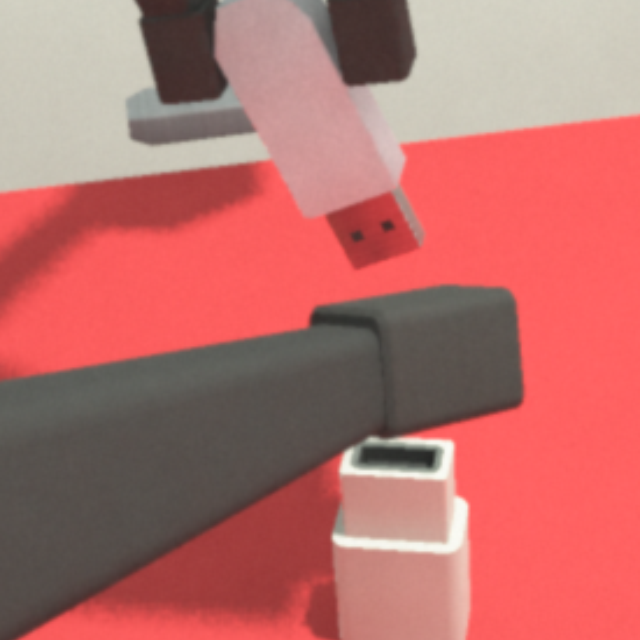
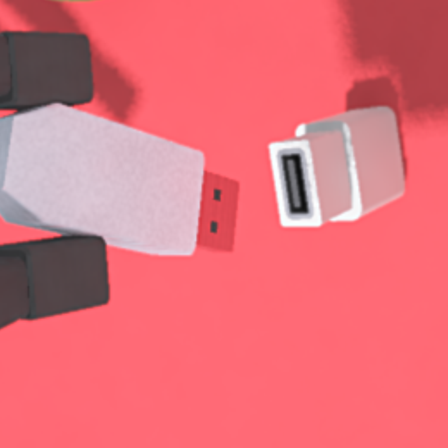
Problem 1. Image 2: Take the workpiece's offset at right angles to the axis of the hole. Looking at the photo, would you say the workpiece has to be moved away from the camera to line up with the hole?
Yes

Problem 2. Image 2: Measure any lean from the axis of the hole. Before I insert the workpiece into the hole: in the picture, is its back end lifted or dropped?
Lifted
